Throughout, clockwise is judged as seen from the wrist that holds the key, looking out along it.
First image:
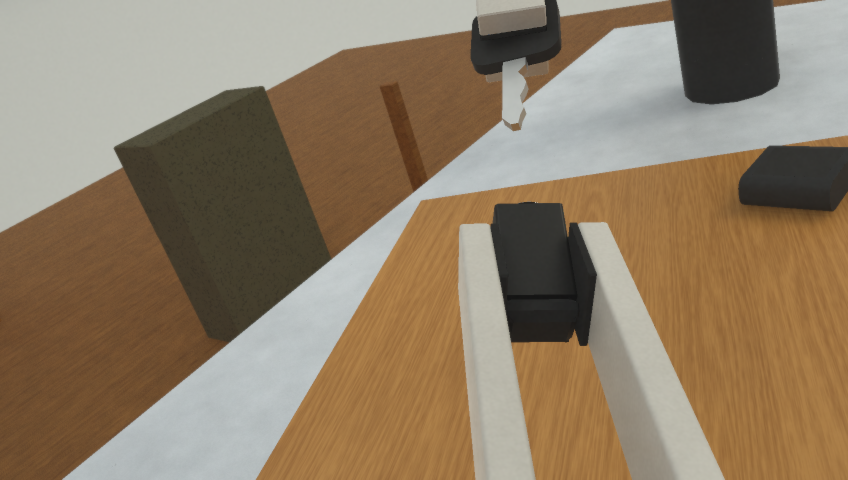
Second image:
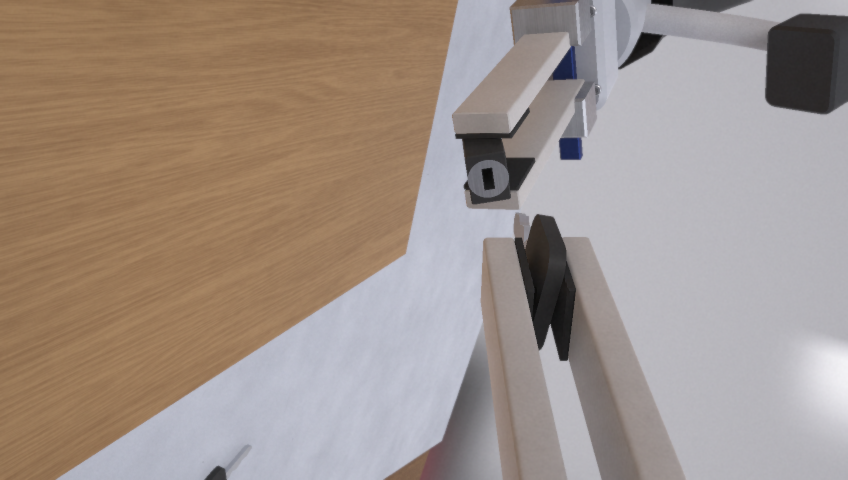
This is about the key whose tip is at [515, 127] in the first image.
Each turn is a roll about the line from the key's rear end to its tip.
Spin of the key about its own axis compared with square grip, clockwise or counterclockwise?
Clockwise

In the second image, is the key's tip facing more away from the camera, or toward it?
Away
